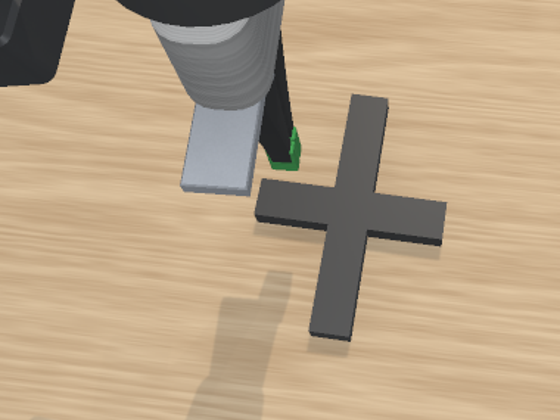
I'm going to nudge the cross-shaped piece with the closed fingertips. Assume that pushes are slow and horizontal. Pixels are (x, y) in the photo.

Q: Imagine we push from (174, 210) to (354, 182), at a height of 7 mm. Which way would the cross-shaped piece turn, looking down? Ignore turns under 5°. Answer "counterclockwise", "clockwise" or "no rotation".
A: clockwise

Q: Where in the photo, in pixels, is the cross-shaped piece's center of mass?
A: (351, 212)
